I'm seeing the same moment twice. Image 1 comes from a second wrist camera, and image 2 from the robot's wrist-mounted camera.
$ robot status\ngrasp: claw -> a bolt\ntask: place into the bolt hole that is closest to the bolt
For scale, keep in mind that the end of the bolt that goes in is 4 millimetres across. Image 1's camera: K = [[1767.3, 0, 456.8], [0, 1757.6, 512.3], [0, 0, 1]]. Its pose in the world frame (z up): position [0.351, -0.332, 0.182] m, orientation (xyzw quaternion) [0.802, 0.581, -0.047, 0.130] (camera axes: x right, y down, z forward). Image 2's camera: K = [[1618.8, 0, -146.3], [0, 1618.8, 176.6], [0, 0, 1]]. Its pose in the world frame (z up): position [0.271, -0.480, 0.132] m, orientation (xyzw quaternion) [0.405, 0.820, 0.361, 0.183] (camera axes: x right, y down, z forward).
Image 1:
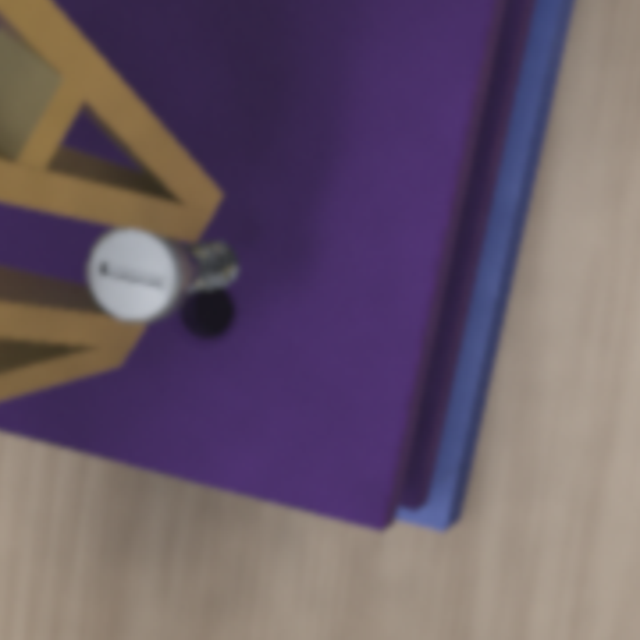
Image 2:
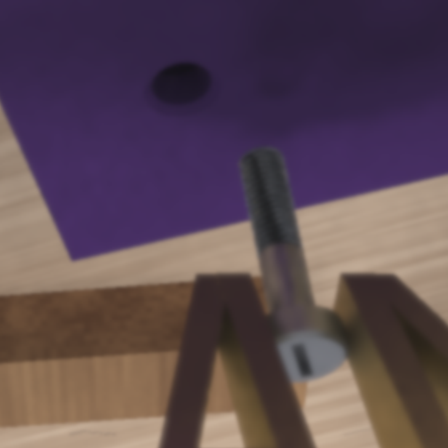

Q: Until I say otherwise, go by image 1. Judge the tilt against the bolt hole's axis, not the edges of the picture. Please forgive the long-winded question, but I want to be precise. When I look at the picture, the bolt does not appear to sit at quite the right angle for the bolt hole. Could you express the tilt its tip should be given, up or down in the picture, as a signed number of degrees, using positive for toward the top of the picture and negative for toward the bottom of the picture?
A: -2°

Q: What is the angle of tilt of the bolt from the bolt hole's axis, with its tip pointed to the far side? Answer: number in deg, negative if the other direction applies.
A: 3

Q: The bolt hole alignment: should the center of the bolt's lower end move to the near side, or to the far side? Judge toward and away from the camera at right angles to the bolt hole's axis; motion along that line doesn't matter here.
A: far side
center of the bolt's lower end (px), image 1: (217, 263)
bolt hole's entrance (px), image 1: (203, 310)
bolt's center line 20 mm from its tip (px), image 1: (138, 274)
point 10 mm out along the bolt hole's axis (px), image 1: (162, 315)
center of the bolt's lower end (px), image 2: (260, 159)
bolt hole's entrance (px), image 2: (182, 89)
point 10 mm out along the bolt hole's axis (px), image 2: (197, 169)
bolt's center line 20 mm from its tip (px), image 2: (299, 346)
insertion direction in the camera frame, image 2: [0.01, -0.74, 0.67]
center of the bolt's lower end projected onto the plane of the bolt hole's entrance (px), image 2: (247, 99)
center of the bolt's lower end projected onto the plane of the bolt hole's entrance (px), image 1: (247, 262)

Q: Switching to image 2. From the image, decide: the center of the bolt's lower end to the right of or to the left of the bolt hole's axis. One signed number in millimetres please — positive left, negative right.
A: -6

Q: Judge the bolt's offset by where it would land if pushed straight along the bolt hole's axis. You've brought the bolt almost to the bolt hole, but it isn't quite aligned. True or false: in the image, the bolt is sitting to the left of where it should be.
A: False

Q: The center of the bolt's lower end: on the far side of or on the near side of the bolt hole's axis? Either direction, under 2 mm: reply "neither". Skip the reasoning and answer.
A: far side

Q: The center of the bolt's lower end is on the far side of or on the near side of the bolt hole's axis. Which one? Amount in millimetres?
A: far side, 3 mm
